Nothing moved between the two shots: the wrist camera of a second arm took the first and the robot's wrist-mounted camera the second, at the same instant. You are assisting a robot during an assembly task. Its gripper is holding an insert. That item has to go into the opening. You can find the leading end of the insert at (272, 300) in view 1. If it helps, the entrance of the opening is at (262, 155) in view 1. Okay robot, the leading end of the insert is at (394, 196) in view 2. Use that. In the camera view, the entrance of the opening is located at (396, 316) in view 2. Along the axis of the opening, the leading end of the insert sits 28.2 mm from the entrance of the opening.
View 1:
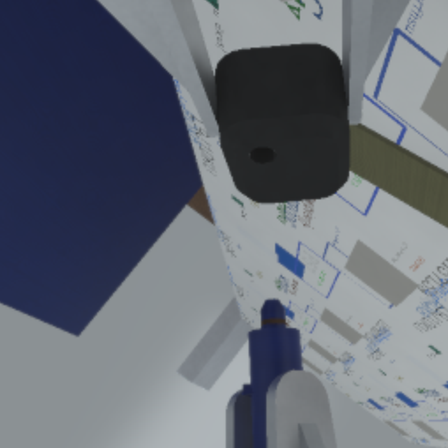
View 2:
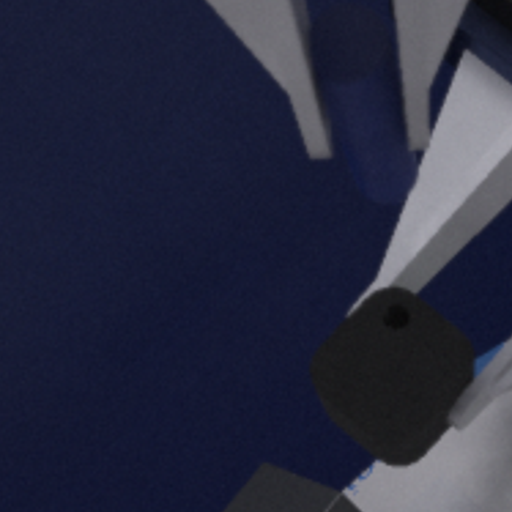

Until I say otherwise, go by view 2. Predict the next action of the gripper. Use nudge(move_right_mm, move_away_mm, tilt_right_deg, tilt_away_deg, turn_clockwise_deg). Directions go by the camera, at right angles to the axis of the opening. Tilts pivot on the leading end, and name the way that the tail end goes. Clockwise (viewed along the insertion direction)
nudge(-2.6, -2.5, 6, 2, 0)
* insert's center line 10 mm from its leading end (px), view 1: (276, 362)
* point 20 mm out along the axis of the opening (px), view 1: (272, 261)
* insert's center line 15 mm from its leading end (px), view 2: (371, 121)
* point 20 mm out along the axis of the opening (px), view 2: (384, 250)
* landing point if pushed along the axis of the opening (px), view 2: (409, 301)
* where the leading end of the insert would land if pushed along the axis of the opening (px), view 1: (258, 142)
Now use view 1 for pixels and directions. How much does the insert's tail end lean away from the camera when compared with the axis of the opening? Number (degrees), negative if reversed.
6
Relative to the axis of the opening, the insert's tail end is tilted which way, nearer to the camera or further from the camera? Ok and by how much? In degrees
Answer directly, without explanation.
further, 6 deg
